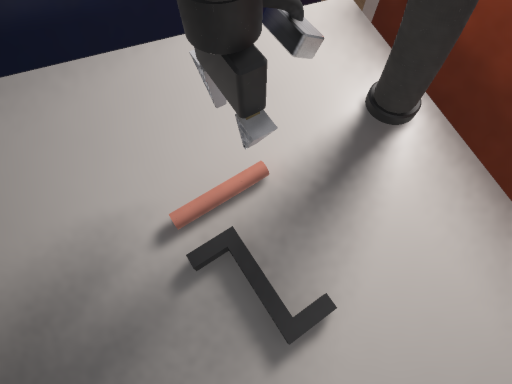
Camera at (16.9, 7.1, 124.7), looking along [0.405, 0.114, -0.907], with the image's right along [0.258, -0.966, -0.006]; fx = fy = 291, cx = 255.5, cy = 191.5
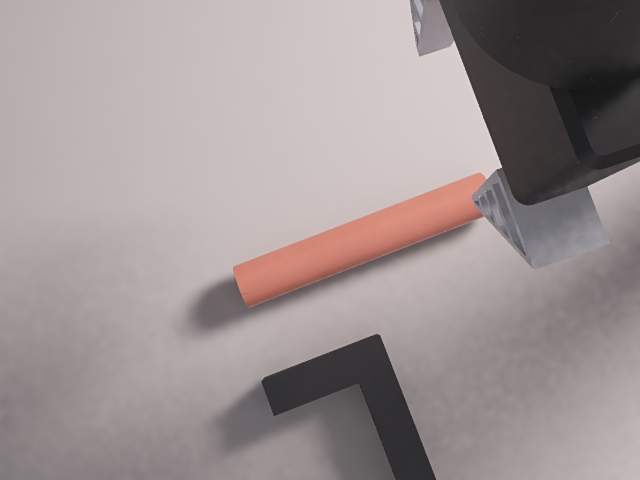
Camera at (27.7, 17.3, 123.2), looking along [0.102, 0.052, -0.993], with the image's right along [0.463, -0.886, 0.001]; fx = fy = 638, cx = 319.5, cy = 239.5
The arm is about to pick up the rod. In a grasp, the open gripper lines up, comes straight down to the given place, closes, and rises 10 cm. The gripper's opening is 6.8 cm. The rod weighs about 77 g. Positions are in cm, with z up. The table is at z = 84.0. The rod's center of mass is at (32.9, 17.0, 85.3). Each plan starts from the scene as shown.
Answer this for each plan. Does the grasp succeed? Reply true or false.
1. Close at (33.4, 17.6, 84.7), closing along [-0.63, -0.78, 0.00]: true
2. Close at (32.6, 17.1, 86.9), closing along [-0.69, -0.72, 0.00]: false
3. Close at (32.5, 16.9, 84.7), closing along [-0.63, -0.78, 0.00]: true
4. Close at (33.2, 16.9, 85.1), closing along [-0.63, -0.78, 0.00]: true
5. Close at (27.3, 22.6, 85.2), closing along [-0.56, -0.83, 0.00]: true
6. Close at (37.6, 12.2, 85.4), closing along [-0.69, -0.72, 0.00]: true
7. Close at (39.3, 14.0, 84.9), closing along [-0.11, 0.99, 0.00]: false
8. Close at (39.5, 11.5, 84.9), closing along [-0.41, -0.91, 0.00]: false
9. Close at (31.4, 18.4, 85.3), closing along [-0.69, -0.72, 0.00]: true
